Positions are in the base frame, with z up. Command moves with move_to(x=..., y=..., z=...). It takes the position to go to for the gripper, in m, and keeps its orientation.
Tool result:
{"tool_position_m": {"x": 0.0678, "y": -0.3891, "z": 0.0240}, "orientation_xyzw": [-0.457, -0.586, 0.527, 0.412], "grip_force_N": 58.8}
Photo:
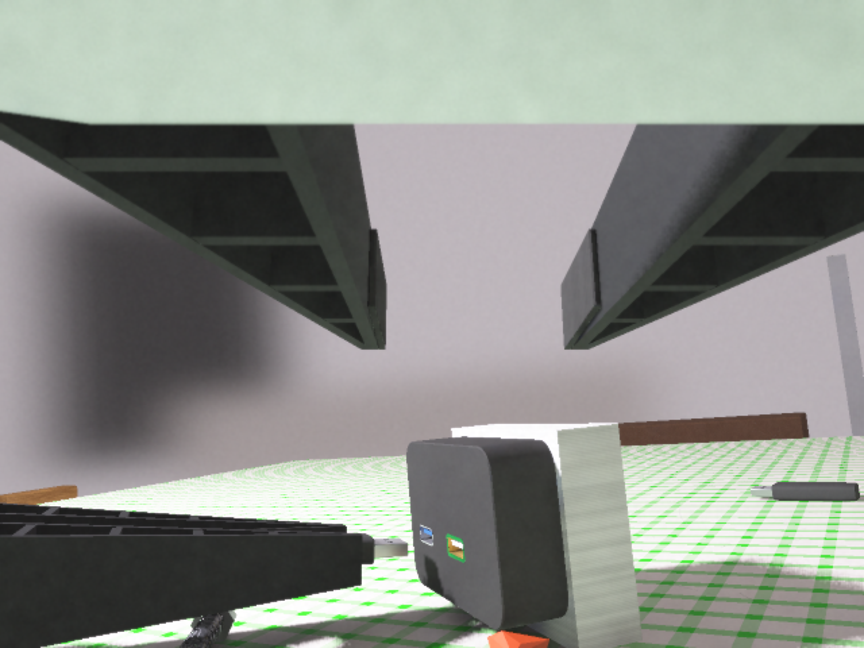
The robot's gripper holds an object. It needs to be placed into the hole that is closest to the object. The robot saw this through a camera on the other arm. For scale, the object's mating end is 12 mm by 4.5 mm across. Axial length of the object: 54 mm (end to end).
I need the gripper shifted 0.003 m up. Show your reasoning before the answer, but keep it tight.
Now at {"x": 0.0678, "y": -0.3891, "z": 0.0240}
Move by {"x": 0.0000, "y": 0.0000, "z": 0.0030}
x: 0.0678 + 0.0000 = 0.0678
y: -0.3891 + 0.0000 = -0.3891
z: 0.0240 + 0.0030 = 0.0270
Answer: move_to(x=0.0678, y=-0.3891, z=0.0270)
